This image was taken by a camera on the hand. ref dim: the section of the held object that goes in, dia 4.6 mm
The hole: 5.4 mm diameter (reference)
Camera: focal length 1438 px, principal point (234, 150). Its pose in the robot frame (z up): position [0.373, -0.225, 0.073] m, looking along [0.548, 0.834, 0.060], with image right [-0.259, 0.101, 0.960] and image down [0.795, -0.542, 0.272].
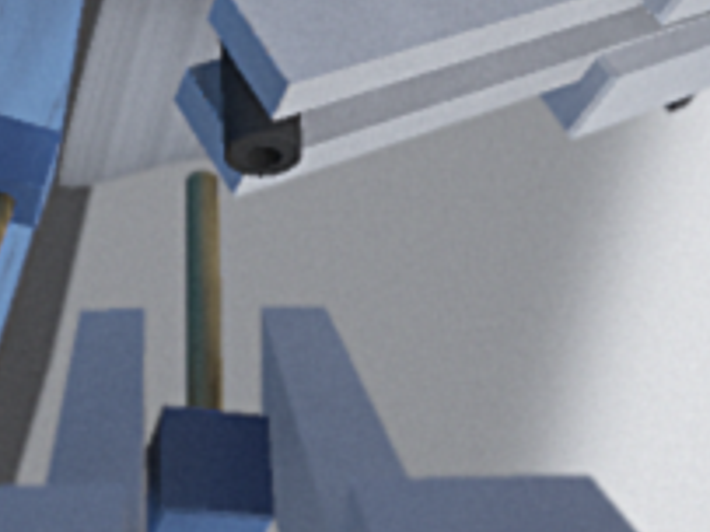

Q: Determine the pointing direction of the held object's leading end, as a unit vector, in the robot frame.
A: [-0.25, 0.95, -0.19]
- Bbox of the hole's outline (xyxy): [244, 146, 282, 167]
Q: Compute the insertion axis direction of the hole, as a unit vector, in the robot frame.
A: [-0.34, 0.91, -0.22]
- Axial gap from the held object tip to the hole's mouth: 4 mm
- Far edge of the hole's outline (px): (263, 167)
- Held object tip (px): (202, 178)
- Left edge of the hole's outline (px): (244, 157)
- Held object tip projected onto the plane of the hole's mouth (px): (201, 153)
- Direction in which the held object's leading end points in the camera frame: [-0.02, -0.77, 0.64]
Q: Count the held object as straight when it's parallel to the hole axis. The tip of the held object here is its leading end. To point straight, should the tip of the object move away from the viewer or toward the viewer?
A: toward
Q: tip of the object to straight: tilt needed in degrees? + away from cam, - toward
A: -6°
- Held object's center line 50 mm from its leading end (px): (206, 517)
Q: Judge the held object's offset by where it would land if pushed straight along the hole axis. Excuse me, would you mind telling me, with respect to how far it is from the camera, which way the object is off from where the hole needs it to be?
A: Too near the camera
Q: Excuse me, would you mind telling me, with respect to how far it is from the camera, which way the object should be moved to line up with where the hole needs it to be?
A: Farther from the camera
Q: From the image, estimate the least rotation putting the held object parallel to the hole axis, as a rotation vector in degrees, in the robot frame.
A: [-2, 1, 5]
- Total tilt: 6°
